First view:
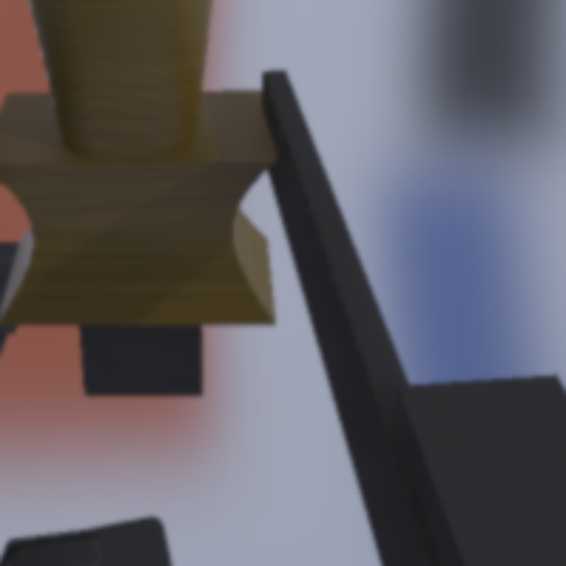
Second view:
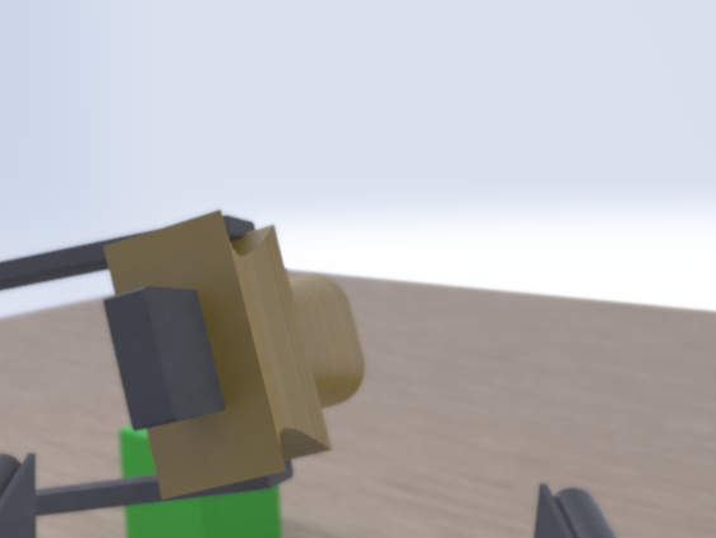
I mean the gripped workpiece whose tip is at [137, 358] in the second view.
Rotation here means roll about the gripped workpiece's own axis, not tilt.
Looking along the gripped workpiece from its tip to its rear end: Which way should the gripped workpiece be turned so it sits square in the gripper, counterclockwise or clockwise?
clockwise
